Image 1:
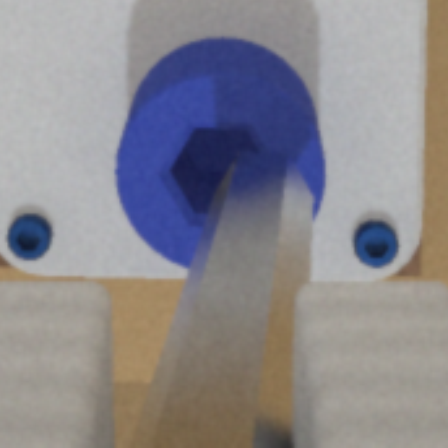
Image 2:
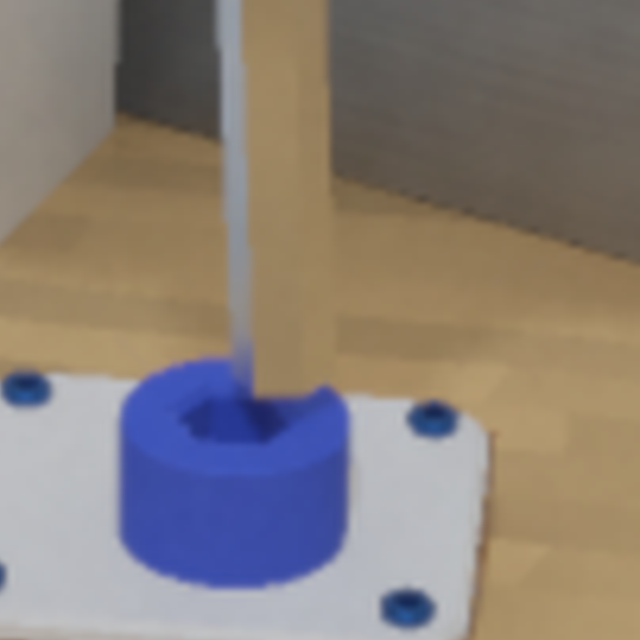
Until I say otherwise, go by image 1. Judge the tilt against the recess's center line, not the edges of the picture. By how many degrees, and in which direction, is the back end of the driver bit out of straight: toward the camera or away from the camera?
7°, toward the camera
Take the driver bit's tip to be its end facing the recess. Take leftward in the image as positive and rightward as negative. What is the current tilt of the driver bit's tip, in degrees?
-4°
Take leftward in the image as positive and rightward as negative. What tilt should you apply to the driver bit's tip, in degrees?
4°
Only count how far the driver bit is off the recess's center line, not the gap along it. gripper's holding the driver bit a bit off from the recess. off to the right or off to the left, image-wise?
to the right
